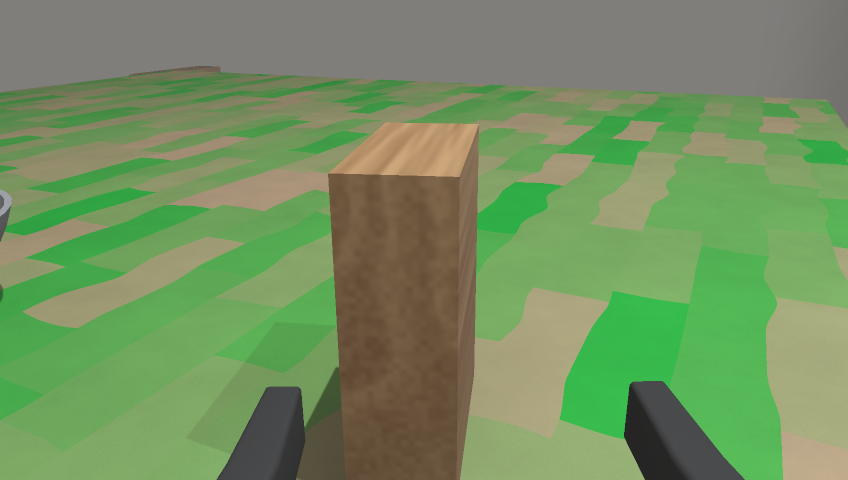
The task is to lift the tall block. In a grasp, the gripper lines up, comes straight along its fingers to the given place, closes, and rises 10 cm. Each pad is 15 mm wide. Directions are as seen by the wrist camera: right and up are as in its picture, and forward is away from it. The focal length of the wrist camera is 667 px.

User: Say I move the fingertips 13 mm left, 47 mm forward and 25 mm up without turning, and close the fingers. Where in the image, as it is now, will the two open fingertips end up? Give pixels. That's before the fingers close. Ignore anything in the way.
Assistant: (288, 285) and (532, 282)

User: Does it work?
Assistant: Yes.
